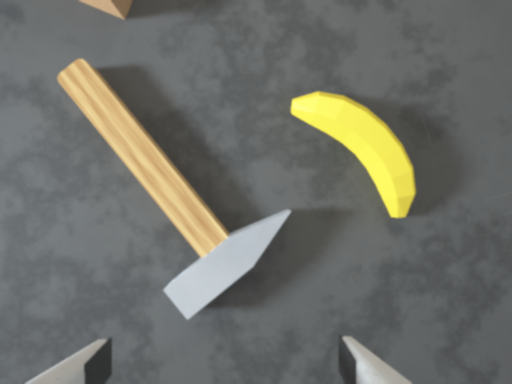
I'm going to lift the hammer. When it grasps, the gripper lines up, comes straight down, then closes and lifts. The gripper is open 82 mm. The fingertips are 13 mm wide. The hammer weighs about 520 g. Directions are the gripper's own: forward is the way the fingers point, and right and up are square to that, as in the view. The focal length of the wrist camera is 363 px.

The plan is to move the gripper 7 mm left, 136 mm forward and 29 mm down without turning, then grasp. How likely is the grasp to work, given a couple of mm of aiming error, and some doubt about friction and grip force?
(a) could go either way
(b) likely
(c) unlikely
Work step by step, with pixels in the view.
Open fingertips: (174, 312) and (285, 311)
Their height above the table: 16 mm
Way in: clear.
The fingers overlap it by 11 mm from their tips.
They meet a corner or a slope.
That's too steep for friction to hold.
Answer: c
